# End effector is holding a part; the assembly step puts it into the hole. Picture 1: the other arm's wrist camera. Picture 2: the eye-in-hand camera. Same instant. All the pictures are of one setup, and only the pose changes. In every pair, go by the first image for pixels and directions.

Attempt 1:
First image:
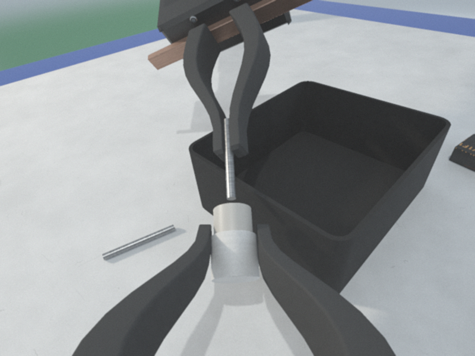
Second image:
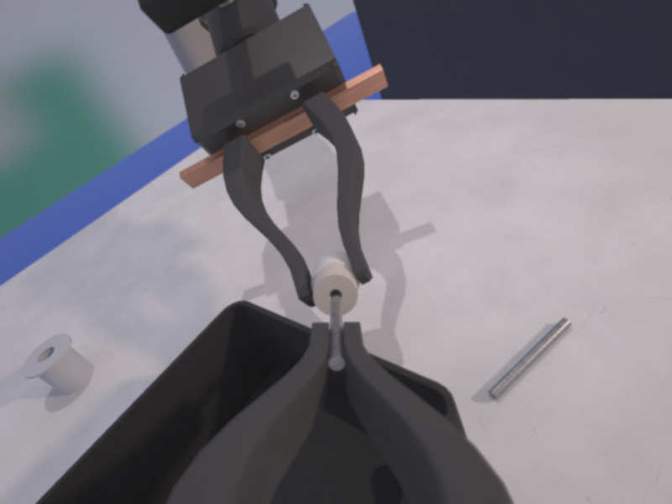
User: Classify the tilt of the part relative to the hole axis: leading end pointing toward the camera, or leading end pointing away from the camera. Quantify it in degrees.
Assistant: 0°
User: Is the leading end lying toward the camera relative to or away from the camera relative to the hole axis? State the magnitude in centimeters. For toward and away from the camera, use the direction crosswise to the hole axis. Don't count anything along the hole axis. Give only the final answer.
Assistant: 0.00 cm
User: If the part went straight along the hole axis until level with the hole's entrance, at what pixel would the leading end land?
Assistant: [231, 209]

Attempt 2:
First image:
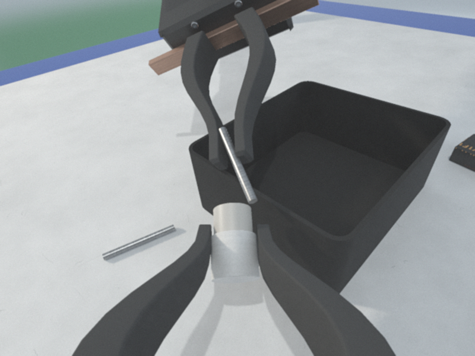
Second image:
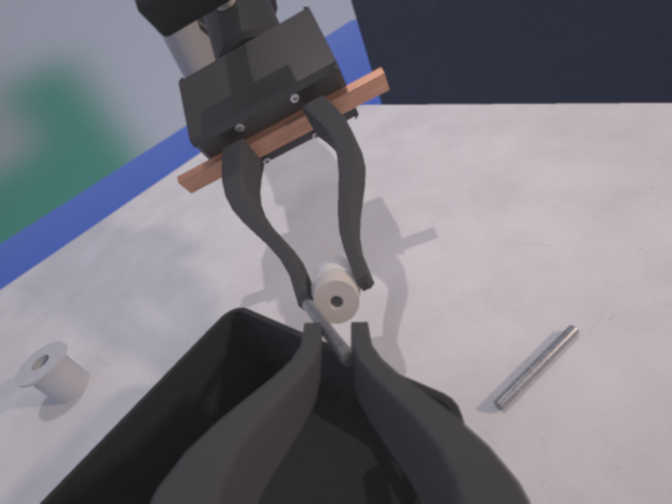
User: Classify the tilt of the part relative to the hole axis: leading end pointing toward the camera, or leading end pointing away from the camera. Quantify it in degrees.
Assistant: 5° toward
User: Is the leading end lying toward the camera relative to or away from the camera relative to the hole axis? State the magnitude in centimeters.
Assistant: 0.45 cm toward
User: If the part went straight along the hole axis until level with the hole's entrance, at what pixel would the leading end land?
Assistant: [253, 205]
